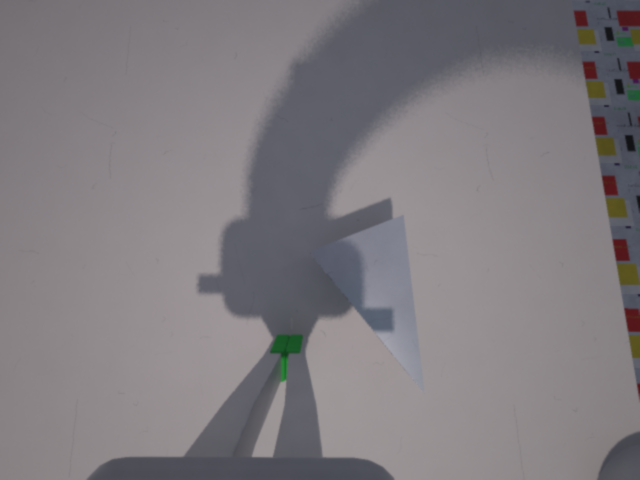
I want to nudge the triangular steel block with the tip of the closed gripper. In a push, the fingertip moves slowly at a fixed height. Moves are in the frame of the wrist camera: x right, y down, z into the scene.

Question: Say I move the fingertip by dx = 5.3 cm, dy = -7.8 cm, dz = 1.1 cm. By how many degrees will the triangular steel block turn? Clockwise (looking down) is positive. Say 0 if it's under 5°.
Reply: 47

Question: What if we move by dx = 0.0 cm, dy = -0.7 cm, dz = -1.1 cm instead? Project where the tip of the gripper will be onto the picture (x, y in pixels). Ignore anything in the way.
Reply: [287, 344]
